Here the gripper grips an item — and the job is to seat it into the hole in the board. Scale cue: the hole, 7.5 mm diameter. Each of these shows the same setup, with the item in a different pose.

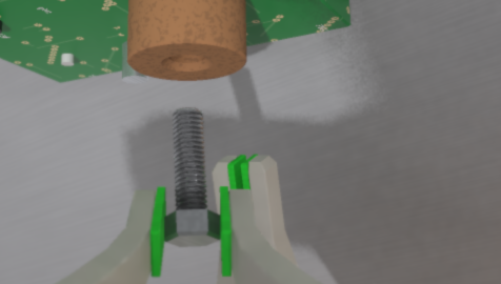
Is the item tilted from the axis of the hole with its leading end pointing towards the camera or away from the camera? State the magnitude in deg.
7 degrees away
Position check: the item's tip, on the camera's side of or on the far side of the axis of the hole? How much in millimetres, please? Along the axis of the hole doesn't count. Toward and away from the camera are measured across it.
2.7 mm to the camera's side
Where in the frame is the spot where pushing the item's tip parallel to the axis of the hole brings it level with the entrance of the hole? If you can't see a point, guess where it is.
(187, 58)

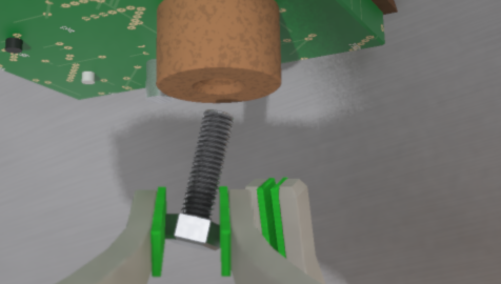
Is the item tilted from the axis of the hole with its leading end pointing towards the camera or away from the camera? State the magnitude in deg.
0 degrees
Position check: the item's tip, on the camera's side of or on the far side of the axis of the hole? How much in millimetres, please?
0.3 mm to the far side
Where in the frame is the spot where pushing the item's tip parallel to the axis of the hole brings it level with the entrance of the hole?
(218, 87)

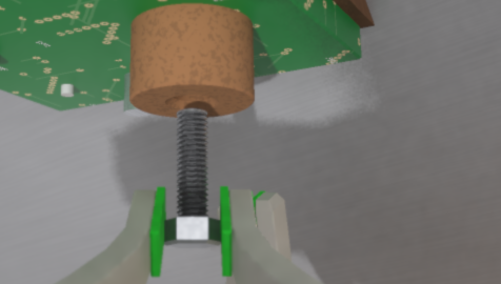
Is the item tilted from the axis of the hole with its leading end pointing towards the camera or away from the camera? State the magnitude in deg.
0 degrees
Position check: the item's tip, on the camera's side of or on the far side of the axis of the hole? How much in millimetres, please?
0.6 mm to the camera's side
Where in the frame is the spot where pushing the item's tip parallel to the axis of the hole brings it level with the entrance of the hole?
(192, 101)

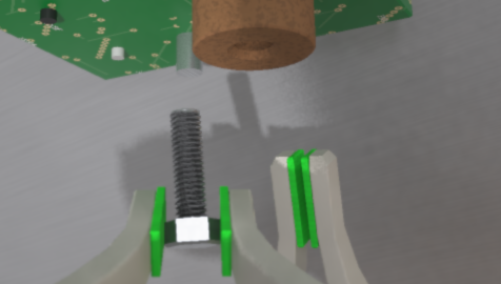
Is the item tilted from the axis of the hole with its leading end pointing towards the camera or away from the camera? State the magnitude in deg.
3 degrees towards
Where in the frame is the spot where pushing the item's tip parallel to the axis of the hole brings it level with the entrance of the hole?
(185, 50)

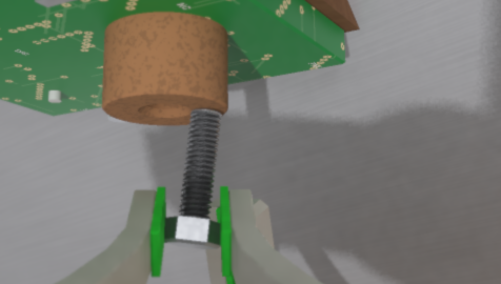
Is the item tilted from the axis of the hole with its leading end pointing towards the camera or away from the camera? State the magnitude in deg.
1 degree towards
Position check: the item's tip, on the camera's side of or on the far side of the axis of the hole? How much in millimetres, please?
0.6 mm to the camera's side
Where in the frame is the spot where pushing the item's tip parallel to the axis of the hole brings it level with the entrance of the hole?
(206, 110)

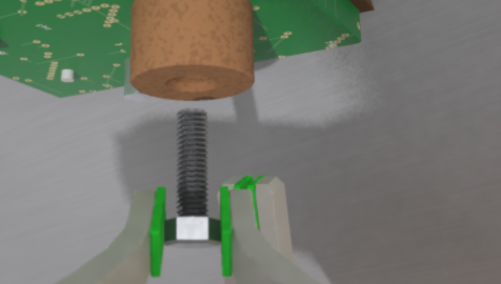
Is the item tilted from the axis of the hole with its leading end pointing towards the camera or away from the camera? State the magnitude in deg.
0 degrees
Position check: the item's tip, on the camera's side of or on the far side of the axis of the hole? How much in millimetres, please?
0.0 mm
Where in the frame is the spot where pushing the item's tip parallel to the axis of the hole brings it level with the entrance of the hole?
(192, 84)

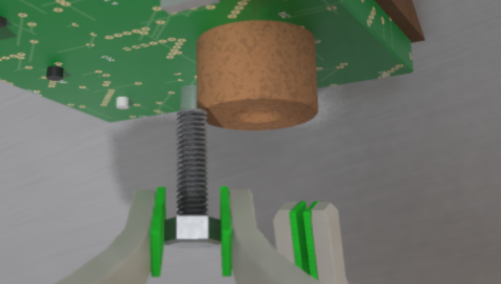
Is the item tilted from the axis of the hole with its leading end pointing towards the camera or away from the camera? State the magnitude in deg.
0 degrees
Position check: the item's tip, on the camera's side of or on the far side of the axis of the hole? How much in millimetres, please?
6.8 mm to the camera's side
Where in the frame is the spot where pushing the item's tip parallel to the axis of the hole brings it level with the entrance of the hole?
(191, 106)
